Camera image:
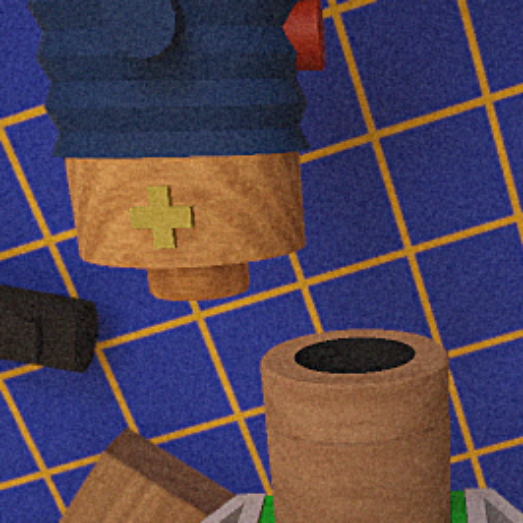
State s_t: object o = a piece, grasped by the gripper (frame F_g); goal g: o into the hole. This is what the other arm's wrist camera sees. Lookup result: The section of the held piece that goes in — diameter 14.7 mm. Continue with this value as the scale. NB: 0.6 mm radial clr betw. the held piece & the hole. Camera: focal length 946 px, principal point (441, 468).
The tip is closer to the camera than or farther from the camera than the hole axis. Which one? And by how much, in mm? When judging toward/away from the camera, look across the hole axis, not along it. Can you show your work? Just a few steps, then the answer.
Tip at (200, 290), hole at (355, 354)
Gap along the axis ≈ 3.5 mm
Pushed straight in, it lands at (203, 313)
Its miss has a component of 50.1 px farther from the camera
Scale that way ≈ 1.95 px/mm
Offset = 50.1 / 1.95 = 25.7 mm
Final answer: Farther, 25.7 mm
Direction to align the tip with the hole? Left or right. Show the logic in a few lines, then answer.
Tip at (200, 290), hole at (355, 354)
Gap along the axis ≈ 3.5 mm
Pushed straight in, it lands at (203, 313)
Its miss has a component of 146.8 px left
Scale that way ≈ 7.18 px/mm
Offset = 146.8 / 7.18 = 20.4 mm
Final answer: Right
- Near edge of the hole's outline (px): (361, 373)
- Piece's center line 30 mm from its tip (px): (175, 74)
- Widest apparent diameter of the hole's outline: 121 px
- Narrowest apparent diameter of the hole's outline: 36 px
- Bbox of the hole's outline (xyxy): [294, 337, 415, 373]
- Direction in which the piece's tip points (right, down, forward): [0.02, 0.92, 0.38]
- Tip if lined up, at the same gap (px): (353, 328)
